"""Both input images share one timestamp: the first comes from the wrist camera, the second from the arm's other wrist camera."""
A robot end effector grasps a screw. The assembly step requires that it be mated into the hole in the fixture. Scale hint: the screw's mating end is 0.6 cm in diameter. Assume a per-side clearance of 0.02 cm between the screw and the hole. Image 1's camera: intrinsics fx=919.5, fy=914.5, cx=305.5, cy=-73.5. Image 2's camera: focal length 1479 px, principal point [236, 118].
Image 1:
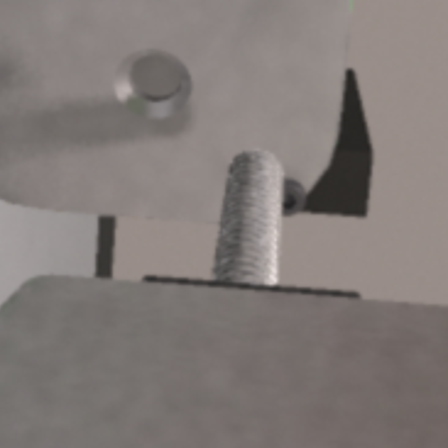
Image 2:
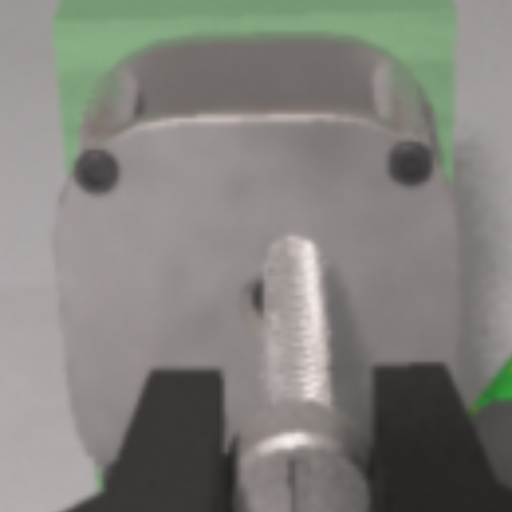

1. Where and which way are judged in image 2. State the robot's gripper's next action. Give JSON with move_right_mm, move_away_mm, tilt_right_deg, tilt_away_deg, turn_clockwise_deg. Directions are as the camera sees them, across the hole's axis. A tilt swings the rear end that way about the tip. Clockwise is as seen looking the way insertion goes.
{"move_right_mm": -1.5, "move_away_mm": 13.2, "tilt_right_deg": 0, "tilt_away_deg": 0, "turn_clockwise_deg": 0}
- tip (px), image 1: [255, 171]
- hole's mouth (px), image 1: [153, 84]
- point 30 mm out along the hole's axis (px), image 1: [97, 248]
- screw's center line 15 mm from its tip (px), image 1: [246, 266]
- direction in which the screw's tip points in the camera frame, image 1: [0.01, -0.32, 0.95]
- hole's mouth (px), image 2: [280, 306]
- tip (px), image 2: [294, 263]
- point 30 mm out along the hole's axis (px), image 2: [282, 478]
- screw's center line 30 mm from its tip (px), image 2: [299, 452]
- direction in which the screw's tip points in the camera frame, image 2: [0.02, -0.40, 0.91]
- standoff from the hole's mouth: 13.9 mm
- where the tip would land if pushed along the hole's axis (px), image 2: [292, 198]
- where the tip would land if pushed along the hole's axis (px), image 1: [262, 105]
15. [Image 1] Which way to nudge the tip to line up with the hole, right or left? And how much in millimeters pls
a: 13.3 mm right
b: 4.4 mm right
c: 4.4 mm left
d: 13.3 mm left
d
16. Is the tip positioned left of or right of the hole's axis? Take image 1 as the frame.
right
